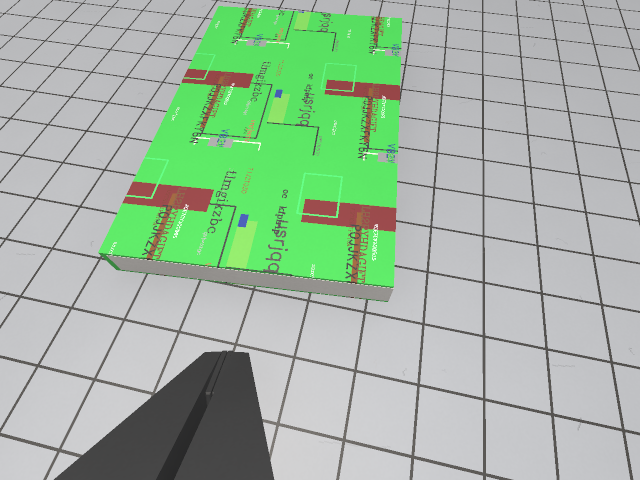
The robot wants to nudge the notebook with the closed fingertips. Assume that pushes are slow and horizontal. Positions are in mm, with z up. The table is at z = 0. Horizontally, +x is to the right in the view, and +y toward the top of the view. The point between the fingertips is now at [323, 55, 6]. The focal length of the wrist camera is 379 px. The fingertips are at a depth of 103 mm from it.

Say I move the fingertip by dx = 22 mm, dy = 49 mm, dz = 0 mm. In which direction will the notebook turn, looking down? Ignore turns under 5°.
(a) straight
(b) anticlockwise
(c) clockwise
b
